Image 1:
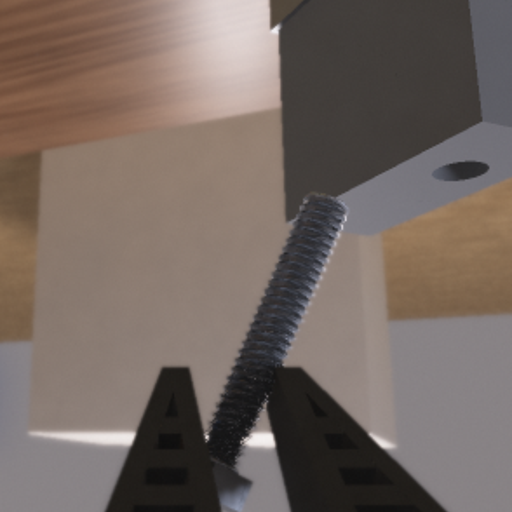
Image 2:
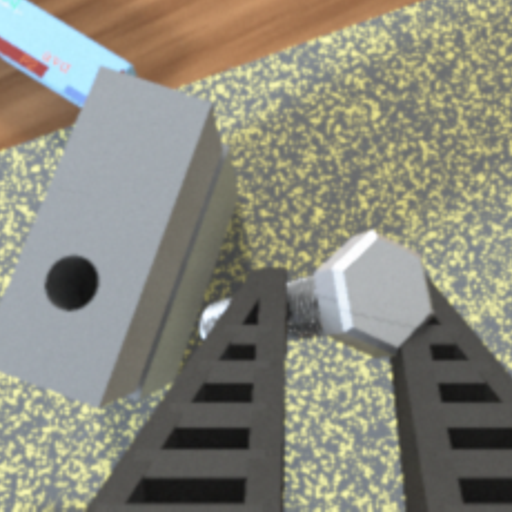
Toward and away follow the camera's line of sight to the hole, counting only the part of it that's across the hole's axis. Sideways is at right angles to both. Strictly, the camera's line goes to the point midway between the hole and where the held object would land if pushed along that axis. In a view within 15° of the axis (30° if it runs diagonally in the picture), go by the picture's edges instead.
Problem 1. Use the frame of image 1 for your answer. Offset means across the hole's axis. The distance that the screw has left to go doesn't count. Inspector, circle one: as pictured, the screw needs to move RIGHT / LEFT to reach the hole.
Right
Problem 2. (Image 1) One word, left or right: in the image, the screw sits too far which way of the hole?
left
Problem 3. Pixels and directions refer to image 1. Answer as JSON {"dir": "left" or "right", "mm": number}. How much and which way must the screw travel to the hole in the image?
{"dir": "right", "mm": 21.8}
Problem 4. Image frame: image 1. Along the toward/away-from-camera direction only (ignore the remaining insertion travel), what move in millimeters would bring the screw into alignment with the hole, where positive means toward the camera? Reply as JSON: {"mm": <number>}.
{"mm": -17.1}
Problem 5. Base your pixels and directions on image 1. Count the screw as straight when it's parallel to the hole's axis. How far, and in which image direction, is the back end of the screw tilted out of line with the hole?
23° to the left
